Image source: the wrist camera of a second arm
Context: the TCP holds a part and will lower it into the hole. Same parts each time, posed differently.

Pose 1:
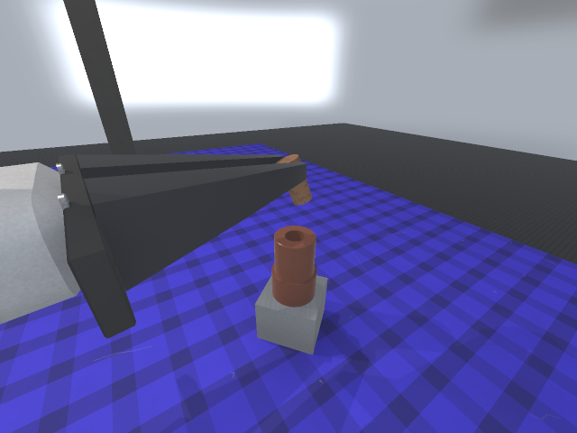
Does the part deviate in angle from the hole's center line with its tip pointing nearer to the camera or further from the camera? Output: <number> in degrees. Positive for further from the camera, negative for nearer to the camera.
3

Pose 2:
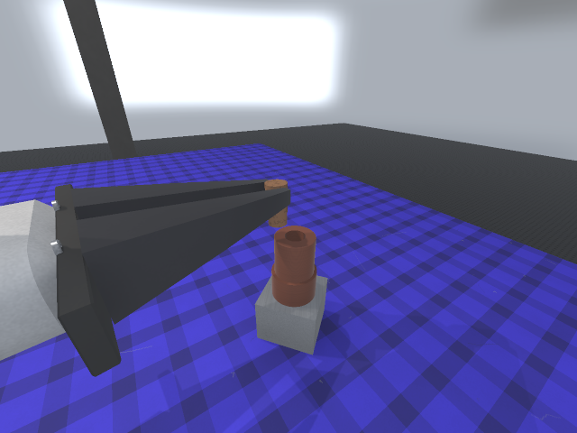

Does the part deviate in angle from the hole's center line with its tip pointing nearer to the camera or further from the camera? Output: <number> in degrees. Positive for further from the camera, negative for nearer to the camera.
-2

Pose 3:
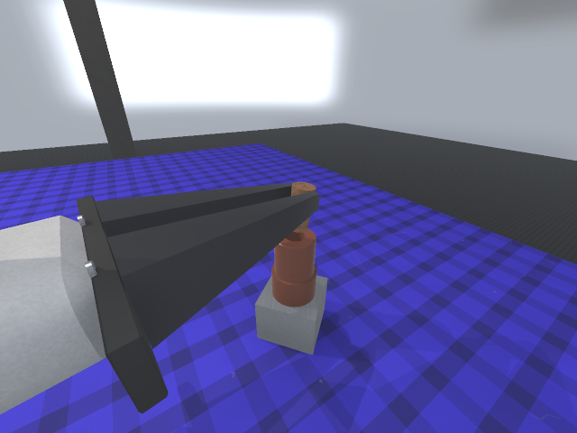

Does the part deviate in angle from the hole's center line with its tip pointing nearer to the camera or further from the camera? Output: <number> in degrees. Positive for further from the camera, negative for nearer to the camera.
-1

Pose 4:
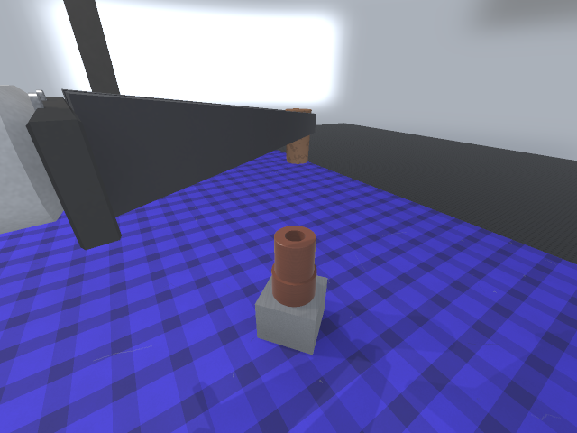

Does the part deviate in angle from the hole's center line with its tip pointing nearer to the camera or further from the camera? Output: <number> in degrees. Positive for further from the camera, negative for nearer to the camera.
0

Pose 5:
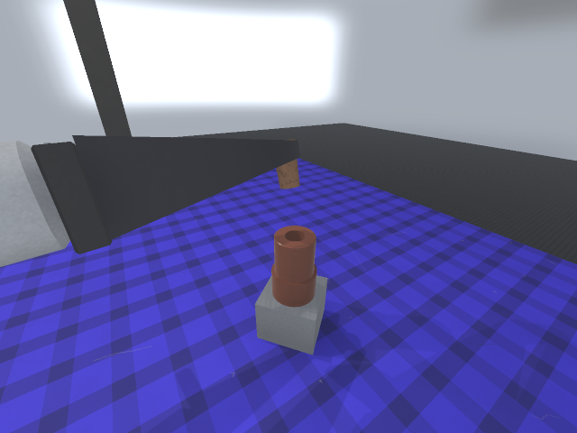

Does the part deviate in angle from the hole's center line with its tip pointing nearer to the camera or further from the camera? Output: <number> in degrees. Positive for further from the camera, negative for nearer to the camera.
-10

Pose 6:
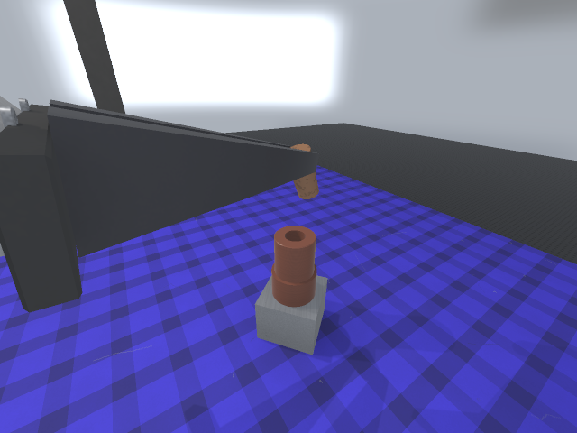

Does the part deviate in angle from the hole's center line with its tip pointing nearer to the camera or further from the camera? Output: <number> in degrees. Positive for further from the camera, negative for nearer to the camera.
16

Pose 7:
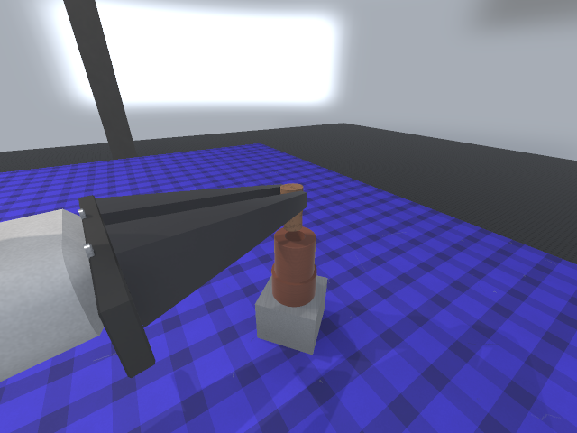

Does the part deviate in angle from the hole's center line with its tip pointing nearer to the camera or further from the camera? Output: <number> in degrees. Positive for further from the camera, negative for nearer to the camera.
-3

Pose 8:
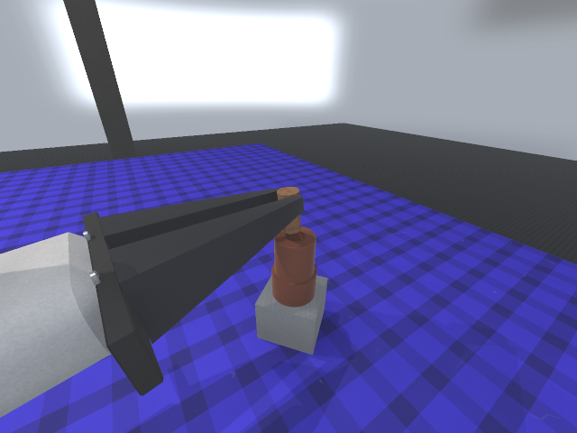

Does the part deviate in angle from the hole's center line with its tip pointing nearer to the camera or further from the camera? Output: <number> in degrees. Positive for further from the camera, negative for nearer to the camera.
1
